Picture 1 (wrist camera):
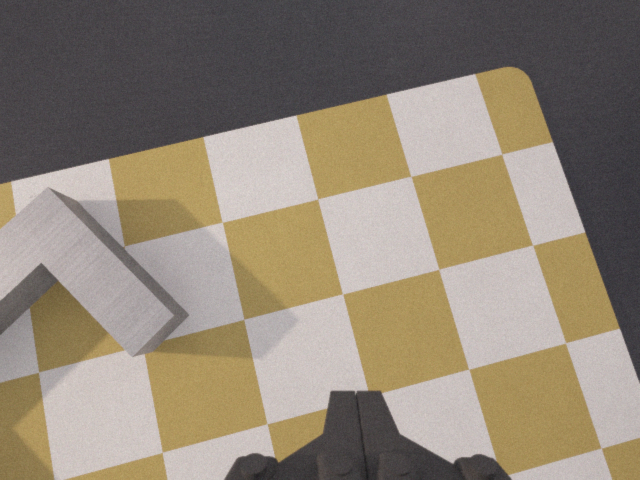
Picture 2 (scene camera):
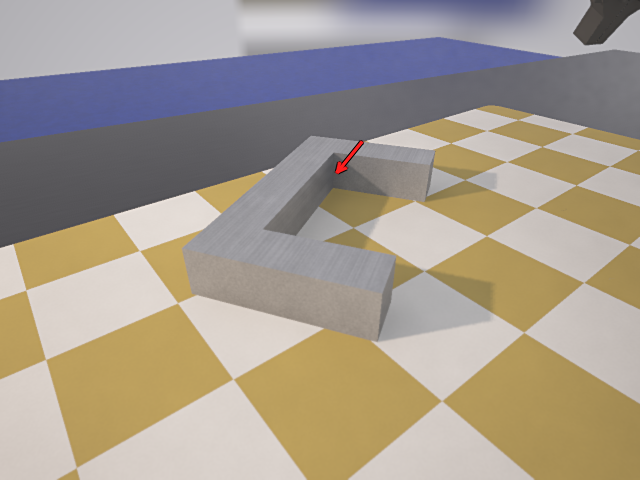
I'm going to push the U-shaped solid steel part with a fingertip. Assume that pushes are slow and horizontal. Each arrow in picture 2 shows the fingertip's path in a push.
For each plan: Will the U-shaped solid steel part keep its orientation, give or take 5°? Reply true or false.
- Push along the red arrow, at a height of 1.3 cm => true
